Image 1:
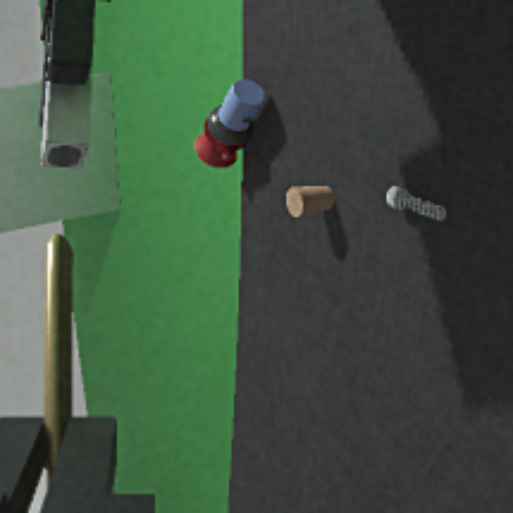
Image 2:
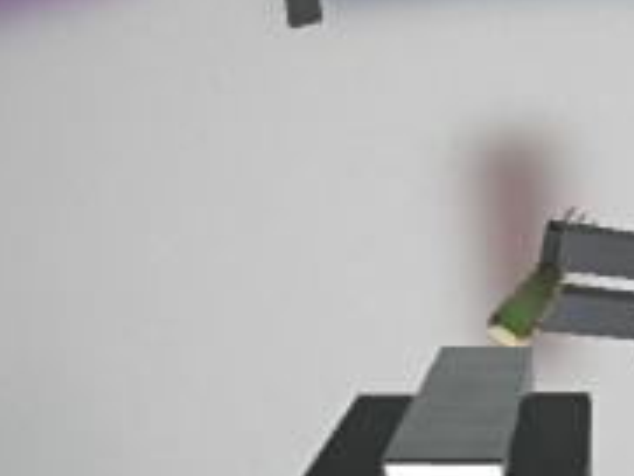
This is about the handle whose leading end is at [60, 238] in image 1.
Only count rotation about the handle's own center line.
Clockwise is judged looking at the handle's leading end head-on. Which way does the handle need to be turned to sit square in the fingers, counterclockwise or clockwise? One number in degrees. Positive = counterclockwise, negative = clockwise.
19
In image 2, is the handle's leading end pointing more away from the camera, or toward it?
Toward
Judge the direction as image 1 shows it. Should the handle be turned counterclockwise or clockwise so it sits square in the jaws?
Clockwise
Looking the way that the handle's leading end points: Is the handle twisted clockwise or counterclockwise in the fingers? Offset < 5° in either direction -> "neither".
Counterclockwise
